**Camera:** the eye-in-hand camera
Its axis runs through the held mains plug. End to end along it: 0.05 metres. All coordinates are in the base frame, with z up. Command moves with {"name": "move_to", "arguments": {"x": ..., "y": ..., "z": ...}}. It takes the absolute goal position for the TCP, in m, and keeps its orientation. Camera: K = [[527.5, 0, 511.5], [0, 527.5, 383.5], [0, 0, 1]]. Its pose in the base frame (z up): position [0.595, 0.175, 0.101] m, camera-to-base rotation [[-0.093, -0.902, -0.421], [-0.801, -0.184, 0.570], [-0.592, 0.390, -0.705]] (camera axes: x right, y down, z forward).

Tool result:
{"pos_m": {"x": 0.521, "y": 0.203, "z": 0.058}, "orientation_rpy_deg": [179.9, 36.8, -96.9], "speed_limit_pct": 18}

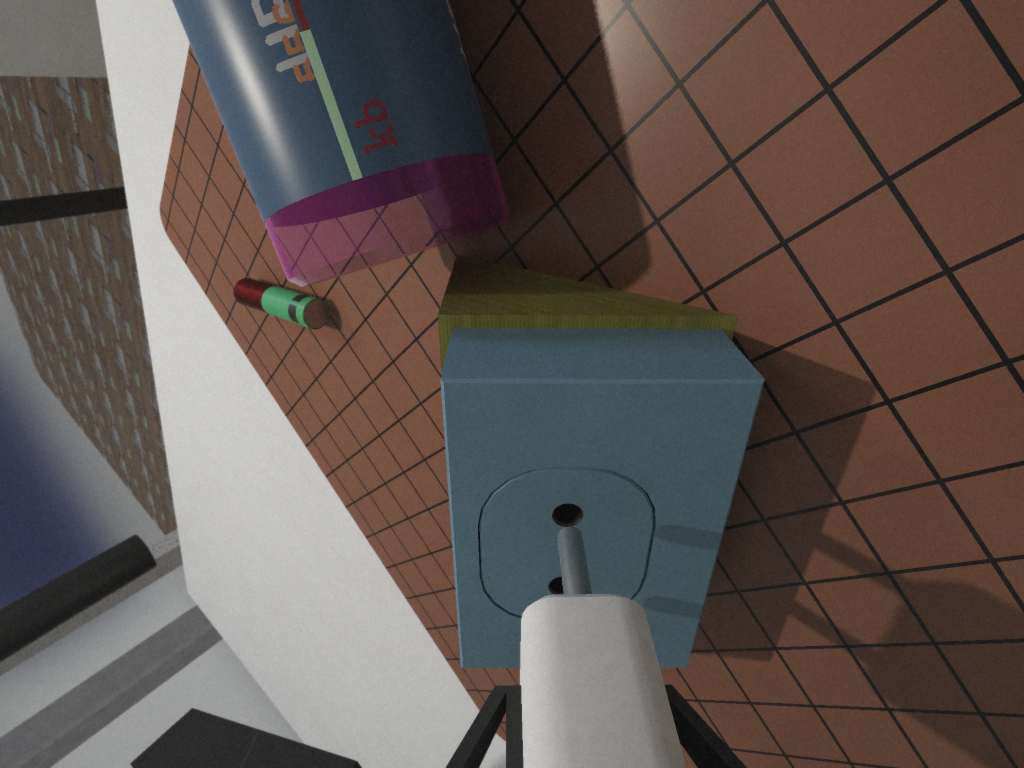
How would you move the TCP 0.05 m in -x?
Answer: {"name": "move_to", "arguments": {"x": 0.471, "y": 0.203, "z": 0.058}}
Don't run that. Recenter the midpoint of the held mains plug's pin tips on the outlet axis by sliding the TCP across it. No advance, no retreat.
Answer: {"name": "move_to", "arguments": {"x": 0.521, "y": 0.203, "z": 0.058}}
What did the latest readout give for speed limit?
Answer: 18%
